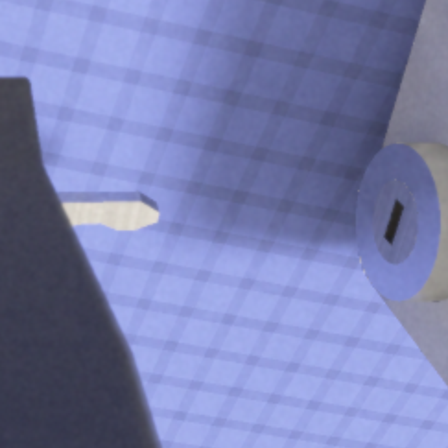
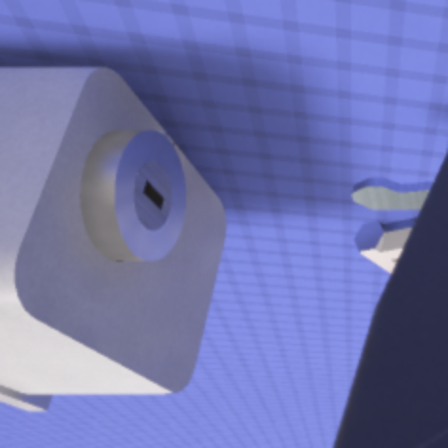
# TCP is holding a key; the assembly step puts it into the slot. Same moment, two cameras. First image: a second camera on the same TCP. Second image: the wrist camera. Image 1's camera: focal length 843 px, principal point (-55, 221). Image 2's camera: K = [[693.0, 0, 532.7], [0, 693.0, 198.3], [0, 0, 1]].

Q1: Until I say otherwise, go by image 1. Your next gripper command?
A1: Turn the key 14.7 degrees counterclockwise, as seen from its tail end. Shift the key 1.6 mm down in the image. Then slide it straight in.
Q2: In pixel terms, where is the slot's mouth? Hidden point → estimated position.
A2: (394, 222)
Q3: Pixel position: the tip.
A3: (156, 212)
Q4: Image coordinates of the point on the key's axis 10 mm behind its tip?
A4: (89, 212)
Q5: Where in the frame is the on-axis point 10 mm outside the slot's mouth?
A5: (326, 222)
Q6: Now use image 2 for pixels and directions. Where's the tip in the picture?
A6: (353, 192)
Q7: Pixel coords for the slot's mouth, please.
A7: (153, 195)
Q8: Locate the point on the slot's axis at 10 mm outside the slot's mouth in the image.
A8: (210, 195)
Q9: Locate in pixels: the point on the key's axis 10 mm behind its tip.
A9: (409, 192)
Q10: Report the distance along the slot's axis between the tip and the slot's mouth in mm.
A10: 35.0 mm
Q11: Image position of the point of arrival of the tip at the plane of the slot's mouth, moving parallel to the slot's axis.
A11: (158, 193)
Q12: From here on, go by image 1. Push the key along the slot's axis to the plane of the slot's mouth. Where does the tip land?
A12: (393, 211)
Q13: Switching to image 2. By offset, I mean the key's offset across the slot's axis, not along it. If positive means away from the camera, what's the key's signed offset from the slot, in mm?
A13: +1.6 mm
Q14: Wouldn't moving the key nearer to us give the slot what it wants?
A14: Yes
